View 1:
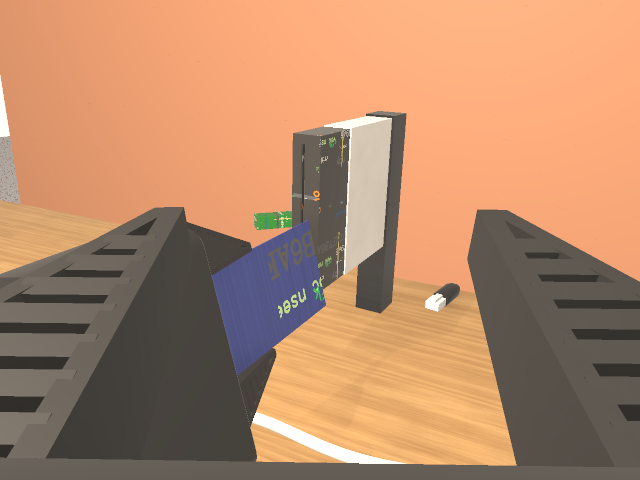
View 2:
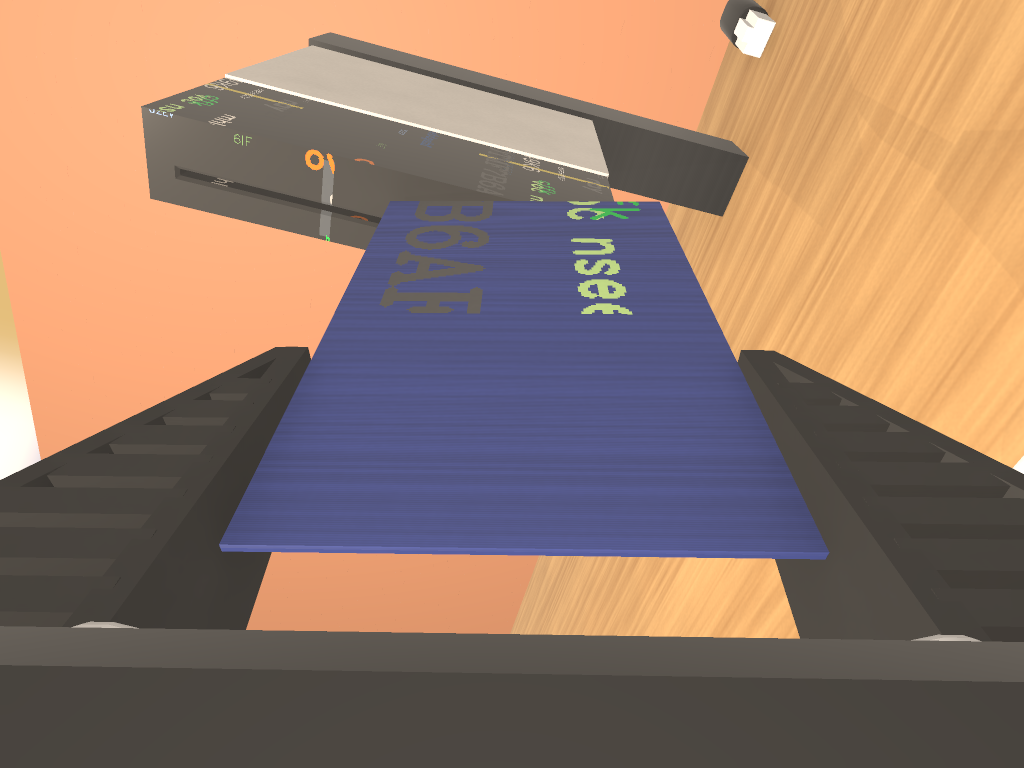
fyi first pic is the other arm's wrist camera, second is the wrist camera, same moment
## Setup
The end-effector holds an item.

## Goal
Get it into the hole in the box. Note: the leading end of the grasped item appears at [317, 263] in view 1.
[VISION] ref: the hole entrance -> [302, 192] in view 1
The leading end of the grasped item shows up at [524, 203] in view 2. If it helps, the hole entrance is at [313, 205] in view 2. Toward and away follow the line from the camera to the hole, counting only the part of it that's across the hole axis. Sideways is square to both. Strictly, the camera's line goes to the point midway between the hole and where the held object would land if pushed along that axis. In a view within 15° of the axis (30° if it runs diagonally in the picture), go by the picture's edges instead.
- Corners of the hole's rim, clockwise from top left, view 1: [302, 146], [304, 147], [302, 234], [300, 234]
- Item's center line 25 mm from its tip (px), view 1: [294, 278]
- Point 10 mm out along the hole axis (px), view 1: [293, 195]
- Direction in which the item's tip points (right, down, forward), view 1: [0.51, -0.30, 0.80]
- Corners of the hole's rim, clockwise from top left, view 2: [183, 170], [439, 233], [438, 239], [183, 177]
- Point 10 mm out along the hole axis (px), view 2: [297, 222]
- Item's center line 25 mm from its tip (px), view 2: [523, 256]
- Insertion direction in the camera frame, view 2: [0.04, -0.56, 0.83]
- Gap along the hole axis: 1 mm
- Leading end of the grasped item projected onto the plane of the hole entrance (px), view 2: [524, 201]
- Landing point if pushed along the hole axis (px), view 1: [317, 262]
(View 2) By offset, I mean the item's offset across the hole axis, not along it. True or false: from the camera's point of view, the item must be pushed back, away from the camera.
True
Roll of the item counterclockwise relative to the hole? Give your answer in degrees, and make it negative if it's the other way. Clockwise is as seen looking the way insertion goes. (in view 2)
14
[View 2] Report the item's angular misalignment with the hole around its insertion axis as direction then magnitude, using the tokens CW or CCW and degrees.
CCW 14
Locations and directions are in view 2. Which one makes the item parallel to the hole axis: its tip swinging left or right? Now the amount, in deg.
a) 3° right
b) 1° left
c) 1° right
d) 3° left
a
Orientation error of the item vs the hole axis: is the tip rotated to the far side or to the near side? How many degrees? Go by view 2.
1° to the near side
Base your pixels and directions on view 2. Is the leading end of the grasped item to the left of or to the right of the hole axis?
Right
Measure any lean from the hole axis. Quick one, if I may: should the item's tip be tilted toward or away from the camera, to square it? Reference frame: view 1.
Away
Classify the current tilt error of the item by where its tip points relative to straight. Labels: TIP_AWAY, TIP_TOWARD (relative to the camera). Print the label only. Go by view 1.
TIP_TOWARD
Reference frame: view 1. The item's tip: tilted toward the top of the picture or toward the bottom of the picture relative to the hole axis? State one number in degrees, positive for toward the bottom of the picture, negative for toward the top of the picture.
0
